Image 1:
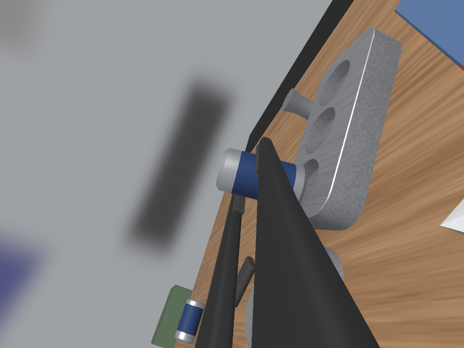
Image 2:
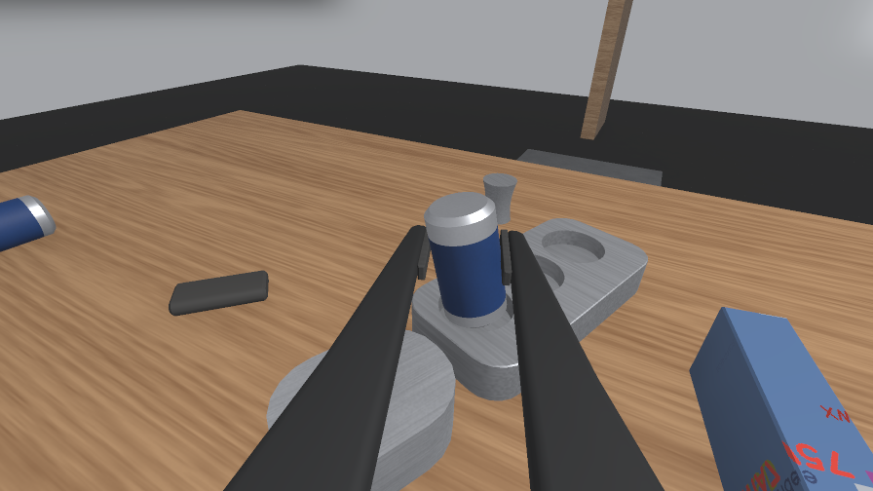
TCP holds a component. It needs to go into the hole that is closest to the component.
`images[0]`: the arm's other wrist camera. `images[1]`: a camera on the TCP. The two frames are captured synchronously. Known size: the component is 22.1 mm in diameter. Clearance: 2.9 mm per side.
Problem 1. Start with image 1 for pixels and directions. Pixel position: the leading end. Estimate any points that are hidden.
[300, 188]

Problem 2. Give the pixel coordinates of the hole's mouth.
[302, 183]

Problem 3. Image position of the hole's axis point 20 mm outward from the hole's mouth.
[268, 168]

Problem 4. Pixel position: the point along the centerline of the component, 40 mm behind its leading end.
[223, 168]

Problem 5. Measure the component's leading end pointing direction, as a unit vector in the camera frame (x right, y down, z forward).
[0.97, 0.25, 0.00]

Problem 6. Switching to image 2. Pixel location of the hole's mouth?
[476, 304]

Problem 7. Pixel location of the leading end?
[476, 310]

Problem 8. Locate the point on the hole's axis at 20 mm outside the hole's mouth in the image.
[479, 260]

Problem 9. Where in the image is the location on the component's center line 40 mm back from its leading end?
[458, 209]

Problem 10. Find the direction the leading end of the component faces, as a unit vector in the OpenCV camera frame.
[0.18, 0.86, 0.49]

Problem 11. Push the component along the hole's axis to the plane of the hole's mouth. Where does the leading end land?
[475, 314]

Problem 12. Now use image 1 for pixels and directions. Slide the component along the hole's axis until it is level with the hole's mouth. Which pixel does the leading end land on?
[304, 189]

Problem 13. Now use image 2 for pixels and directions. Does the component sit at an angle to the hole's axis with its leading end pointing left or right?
right

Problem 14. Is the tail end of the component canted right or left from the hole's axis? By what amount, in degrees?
left, 11°

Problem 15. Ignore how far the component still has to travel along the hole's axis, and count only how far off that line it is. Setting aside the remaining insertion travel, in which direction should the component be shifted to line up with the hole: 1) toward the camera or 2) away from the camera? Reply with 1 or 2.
2

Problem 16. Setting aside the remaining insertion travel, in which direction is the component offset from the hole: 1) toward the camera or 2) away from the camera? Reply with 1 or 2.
1

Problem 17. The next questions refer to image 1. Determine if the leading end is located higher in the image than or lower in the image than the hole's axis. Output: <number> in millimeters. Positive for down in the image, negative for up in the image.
2.7

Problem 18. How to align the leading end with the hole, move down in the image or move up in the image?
up
